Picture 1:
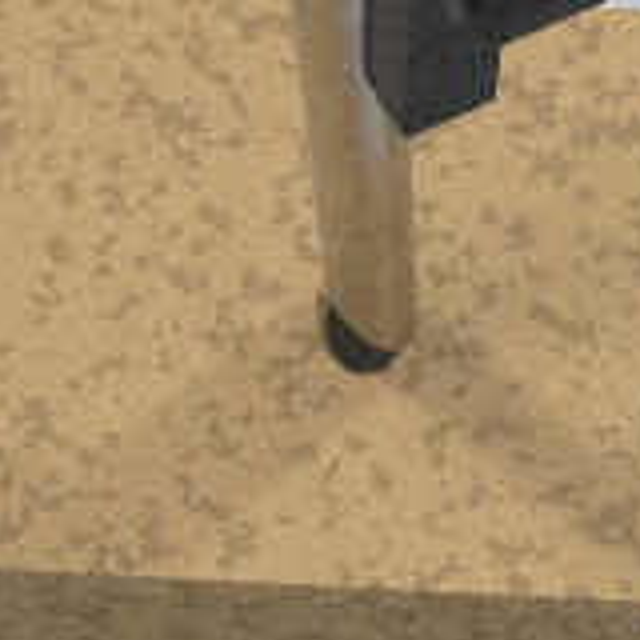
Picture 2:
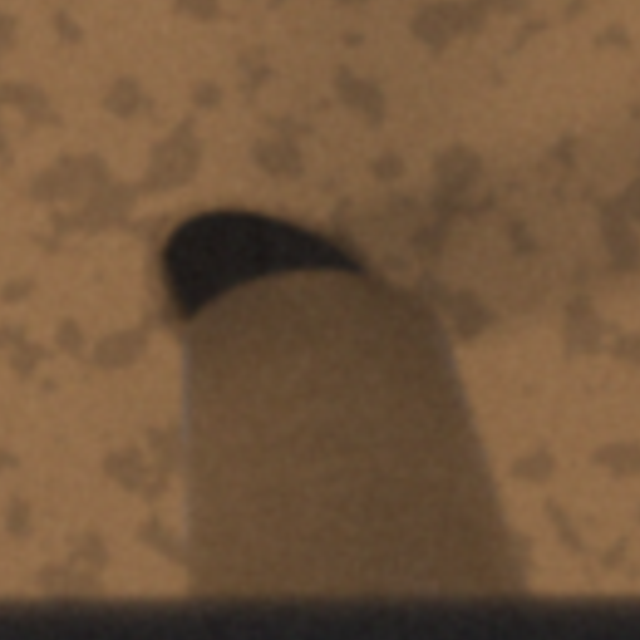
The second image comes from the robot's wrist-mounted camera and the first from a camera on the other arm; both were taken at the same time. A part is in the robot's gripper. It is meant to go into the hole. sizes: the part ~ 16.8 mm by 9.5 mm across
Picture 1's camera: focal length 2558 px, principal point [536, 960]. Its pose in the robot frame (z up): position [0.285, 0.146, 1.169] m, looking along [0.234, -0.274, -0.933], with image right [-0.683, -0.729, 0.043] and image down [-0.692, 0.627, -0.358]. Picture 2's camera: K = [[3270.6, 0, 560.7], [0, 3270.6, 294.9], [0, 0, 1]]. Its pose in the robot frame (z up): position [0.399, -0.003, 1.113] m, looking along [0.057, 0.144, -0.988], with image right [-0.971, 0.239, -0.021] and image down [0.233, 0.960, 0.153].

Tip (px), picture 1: [370, 291]
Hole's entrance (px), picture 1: [366, 308]
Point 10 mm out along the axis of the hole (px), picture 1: [365, 259]
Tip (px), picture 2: [314, 343]
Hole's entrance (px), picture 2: [282, 309]
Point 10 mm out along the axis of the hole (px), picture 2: [265, 334]
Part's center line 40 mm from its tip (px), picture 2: [349, 547]
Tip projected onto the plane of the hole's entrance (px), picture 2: [326, 323]
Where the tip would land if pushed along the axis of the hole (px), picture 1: [371, 329]
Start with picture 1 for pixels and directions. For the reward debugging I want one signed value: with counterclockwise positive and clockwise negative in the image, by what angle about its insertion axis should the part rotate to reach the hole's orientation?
-31.8°
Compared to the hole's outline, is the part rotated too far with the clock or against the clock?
against
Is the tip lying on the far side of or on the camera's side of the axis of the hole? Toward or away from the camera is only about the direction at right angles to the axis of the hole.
Camera's side
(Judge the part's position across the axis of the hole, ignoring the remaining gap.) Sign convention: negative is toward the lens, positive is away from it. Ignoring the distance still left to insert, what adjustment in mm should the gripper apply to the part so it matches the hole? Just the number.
3.0
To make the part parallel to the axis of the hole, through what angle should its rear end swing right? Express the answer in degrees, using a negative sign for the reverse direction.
1.4
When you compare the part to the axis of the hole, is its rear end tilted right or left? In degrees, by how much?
Left, 1.4°
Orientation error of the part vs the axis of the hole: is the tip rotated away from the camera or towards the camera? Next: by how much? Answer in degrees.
Away, 9.6°
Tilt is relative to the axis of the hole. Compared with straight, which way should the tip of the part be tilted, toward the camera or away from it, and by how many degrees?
Toward the camera, 9.6°
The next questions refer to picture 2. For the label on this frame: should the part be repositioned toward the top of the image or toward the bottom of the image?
Top
